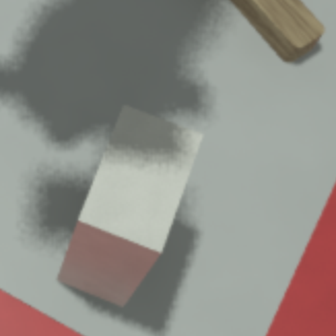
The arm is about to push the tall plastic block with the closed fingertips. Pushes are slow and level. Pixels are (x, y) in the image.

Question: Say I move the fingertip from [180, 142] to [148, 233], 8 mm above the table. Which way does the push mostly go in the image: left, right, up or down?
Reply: down

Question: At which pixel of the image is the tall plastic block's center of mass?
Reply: [123, 213]

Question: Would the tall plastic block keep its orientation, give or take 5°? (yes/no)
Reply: no
